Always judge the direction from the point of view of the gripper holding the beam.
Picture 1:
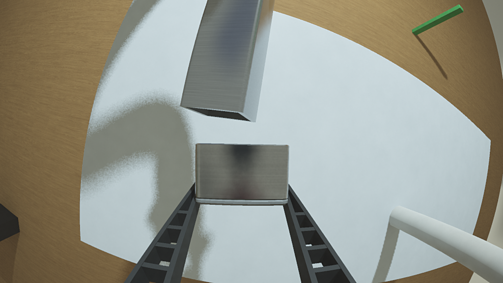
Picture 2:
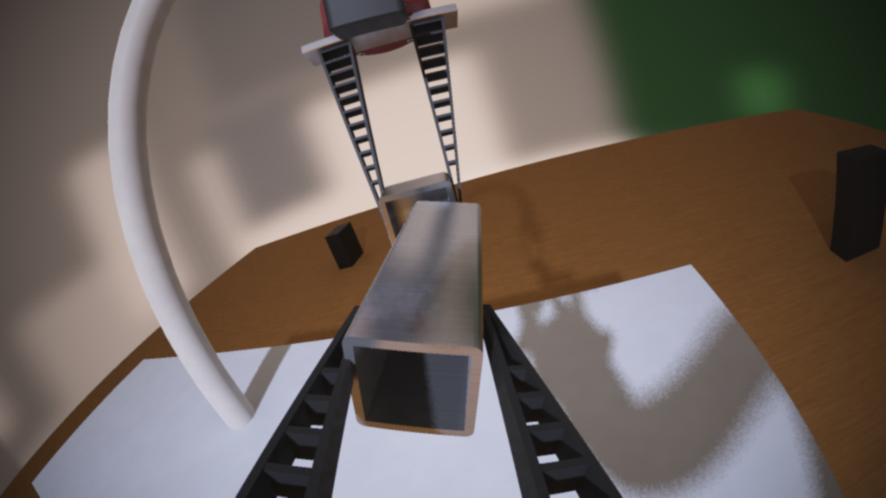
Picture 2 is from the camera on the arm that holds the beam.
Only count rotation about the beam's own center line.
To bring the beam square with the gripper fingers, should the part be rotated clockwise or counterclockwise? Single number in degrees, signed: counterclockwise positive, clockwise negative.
0.1
